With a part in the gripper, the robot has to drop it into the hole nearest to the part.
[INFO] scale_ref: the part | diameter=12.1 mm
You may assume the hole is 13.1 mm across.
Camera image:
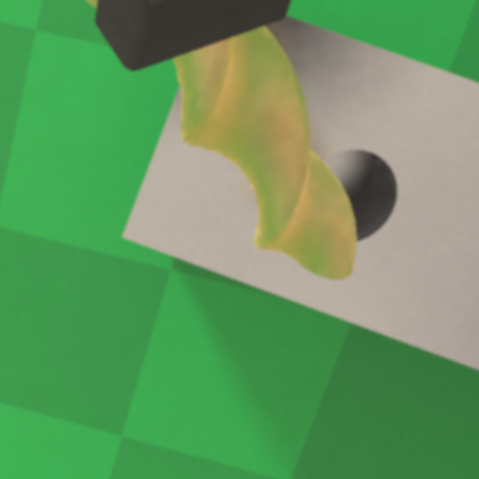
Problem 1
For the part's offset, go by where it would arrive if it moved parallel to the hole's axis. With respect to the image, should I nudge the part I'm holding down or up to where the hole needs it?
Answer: up
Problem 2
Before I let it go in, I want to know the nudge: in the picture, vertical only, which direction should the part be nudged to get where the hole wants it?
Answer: Up
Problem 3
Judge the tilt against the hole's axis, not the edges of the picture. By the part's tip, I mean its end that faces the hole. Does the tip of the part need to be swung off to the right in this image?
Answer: No.
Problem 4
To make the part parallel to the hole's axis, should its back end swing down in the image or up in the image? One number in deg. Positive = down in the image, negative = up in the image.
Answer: 29
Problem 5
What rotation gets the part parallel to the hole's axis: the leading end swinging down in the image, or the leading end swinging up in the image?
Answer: up
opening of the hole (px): (348,197)
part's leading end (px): (316,250)
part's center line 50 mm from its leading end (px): (213,63)
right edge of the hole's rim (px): (396,199)
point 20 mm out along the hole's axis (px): (363,219)
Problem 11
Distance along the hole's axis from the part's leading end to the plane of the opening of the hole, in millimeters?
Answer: Hard to tell from nearly end-on: about 11 to 29 mm. A side view would settle it.
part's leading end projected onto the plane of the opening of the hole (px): (309,229)
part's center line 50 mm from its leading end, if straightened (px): (350,351)
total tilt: 34 deg
